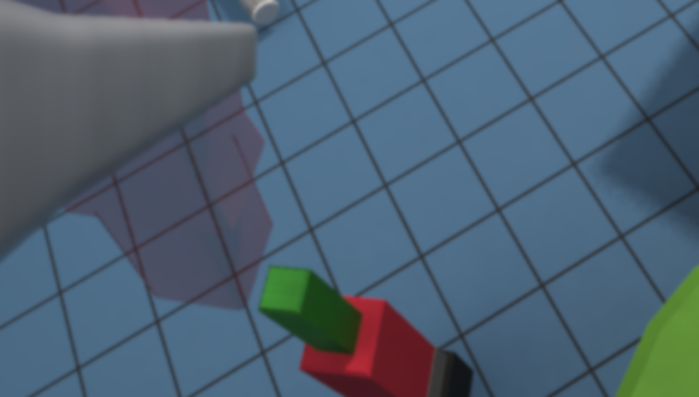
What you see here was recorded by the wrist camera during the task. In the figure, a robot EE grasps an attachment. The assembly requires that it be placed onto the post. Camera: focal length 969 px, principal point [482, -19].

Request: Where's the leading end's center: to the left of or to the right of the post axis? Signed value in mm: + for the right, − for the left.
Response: 0.4

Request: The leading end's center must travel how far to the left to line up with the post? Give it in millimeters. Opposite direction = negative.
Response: 0.4

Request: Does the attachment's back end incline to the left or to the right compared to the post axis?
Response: Right

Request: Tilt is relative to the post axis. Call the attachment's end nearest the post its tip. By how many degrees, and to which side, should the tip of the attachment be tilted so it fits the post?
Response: 11° to the right

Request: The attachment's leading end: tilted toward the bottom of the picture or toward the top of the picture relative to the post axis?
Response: Down

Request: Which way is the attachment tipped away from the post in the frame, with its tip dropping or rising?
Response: dropping

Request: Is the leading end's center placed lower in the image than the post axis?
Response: Yes
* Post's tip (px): [282, 288]
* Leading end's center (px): [215, 259]
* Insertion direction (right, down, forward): [0.22, 0.55, 0.81]
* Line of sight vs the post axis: 29 deg
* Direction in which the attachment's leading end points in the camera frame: [0.03, 0.65, 0.76]
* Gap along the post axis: 21.4 mm
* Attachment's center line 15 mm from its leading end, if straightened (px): [154, 215]
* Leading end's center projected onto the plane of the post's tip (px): [283, 308]
